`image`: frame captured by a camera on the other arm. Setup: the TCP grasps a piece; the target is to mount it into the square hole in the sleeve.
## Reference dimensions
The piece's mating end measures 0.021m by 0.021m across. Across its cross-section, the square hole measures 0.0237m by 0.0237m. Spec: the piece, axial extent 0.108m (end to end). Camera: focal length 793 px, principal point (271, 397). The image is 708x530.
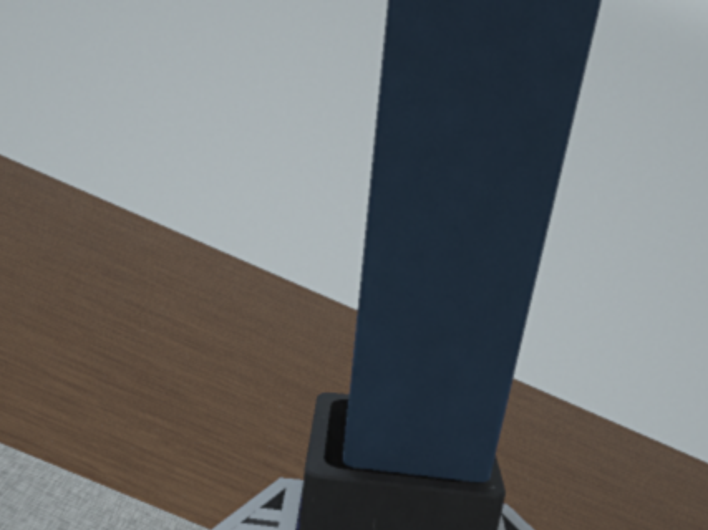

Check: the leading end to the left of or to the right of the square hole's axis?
right
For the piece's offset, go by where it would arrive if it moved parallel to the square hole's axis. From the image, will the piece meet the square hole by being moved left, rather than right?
Yes
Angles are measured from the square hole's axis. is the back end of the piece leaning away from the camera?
no
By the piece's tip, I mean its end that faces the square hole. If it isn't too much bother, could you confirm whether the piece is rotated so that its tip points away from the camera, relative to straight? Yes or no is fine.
Yes
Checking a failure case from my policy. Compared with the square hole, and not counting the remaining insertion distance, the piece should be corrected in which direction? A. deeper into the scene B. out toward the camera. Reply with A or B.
A
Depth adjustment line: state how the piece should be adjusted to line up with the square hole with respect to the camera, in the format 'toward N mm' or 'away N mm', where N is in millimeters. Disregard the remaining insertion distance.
away 1.6 mm
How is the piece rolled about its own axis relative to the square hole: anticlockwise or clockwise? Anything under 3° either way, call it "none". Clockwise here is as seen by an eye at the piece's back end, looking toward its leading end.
none
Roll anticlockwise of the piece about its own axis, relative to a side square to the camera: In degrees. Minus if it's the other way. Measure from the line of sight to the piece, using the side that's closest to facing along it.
5
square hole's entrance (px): (402, 437)
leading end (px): (415, 435)
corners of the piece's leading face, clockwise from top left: (356, 393), (477, 406), (484, 483), (347, 466)
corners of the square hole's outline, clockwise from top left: (331, 397), (470, 412), (487, 485), (322, 466)
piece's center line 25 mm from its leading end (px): (439, 287)
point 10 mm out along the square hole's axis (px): (411, 379)
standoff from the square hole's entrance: 1.7 mm
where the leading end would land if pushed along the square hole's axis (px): (414, 444)
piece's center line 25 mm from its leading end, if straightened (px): (440, 278)
